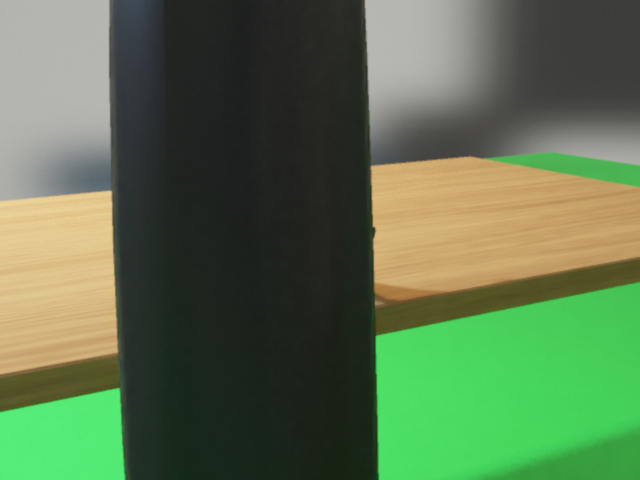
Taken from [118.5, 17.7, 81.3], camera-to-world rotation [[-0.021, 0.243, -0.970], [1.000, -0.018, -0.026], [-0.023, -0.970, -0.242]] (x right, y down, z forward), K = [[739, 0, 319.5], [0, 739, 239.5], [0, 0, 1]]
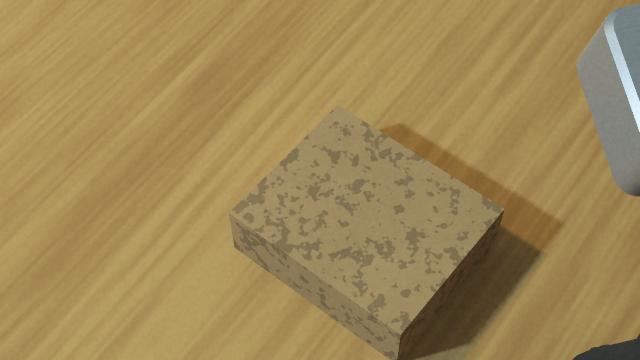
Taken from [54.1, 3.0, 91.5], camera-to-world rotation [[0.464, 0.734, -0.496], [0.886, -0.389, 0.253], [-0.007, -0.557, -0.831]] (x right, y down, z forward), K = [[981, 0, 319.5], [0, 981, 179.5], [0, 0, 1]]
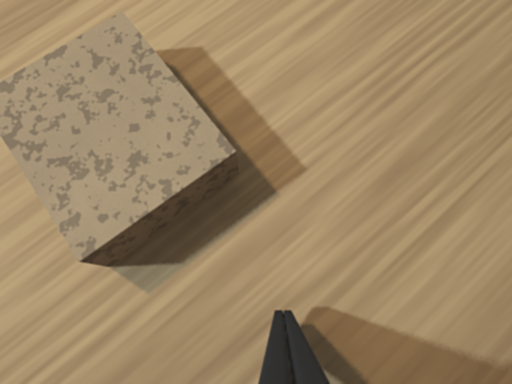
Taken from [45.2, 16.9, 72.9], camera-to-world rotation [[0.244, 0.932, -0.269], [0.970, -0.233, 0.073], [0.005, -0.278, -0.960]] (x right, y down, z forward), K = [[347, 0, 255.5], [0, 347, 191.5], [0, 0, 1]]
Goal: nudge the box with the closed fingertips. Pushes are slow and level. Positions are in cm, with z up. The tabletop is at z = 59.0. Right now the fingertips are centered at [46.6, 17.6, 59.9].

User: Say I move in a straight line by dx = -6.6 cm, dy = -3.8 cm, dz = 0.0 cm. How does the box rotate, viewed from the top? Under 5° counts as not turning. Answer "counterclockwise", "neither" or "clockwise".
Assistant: neither

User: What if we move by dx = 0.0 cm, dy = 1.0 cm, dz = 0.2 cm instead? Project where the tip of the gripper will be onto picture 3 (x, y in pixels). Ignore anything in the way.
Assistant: [311, 321]
